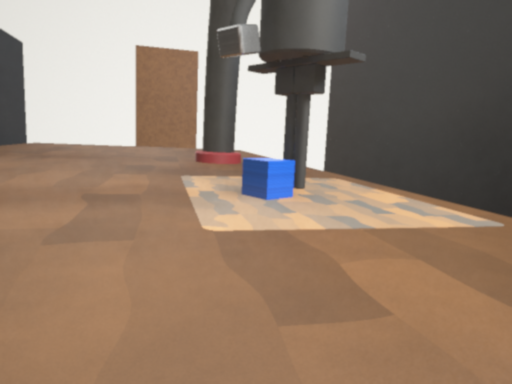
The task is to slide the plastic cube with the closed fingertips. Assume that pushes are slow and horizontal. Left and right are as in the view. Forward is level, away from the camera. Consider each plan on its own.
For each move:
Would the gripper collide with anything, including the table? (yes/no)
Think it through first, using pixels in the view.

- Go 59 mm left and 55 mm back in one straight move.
Path of the gripper's tip: (292, 187) to (230, 193)
Height above the table: 6 mm to 6 mm
After 13 mm, a finger hits the plastic cube at (276, 186).
Answer: yes

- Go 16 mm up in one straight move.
Path of the gripper's tip: (292, 187) to (293, 171)
Height above the table: 6 mm to 22 mm
Nothing is in the way.
Answer: no

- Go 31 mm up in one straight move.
Path of the gripper's tip: (292, 187) to (294, 156)
Height above the table: 6 mm to 37 mm
Nothing is in the way.
Answer: no

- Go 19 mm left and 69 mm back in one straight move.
Path of the gripper's tip: (292, 187) to (278, 197)
Height above the table: 6 mm to 6 mm
After 16 mm, a finger hits the plastic cube at (282, 187).
Answer: yes

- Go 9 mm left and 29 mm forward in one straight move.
Path of the gripper's tip: (292, 187) to (282, 183)
Height above the table: 6 mm to 6 mm
Nothing is in the way.
Answer: no
